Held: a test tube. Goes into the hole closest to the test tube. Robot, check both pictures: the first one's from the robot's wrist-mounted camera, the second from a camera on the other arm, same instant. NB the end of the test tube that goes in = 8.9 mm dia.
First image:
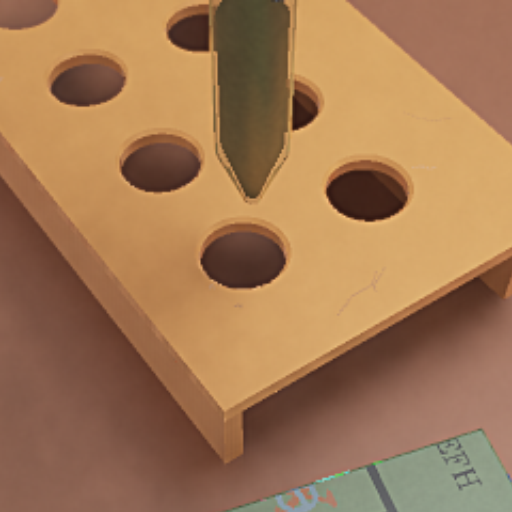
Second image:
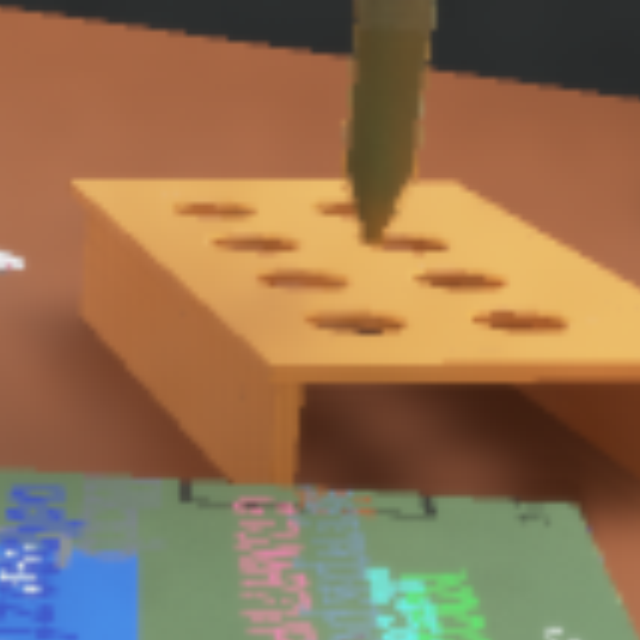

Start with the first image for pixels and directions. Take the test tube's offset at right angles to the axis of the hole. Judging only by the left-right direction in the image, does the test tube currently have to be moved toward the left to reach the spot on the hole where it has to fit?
Yes
